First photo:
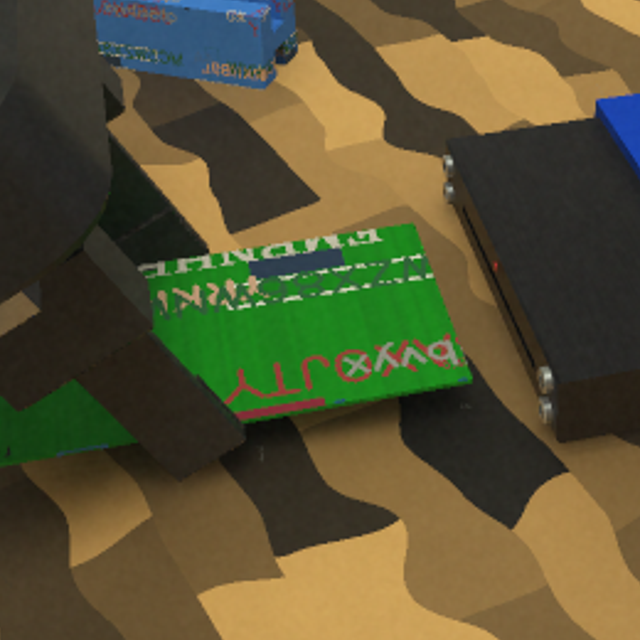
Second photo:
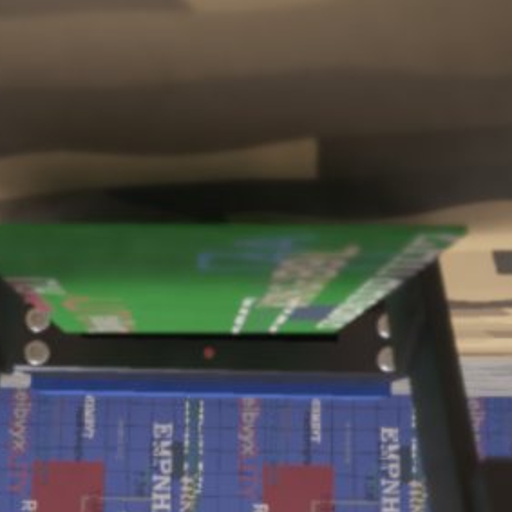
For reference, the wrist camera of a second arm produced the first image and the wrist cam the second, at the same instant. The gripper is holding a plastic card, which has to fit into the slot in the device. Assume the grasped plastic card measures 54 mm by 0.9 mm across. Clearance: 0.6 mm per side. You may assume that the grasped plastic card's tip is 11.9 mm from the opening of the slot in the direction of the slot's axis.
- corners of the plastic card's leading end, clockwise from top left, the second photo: (71, 327), (326, 327), (327, 332), (71, 331)
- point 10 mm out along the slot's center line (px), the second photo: (209, 329)
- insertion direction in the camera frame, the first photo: [0.97, -0.14, 0.20]
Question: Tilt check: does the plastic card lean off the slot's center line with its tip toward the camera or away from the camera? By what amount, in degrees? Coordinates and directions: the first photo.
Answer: toward, 1 deg
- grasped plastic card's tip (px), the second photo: (199, 329)
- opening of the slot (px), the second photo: (209, 335)
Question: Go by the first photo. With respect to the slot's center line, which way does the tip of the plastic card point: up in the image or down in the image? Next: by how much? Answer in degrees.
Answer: 0 deg
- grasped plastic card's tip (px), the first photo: (441, 296)
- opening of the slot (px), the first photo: (496, 282)
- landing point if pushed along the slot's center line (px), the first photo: (499, 287)
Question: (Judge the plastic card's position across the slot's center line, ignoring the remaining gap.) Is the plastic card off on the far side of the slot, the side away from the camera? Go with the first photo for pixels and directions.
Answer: No
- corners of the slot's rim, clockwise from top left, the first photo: (463, 205), (534, 362), (534, 371), (463, 213)
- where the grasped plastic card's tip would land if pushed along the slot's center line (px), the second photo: (199, 336)
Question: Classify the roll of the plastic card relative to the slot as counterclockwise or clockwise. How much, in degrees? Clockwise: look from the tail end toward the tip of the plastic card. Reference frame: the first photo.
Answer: counterclockwise, 1 deg
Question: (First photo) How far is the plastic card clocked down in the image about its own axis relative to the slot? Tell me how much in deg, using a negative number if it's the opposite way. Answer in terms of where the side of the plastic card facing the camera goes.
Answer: -1
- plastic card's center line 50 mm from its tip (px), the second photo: (204, 287)
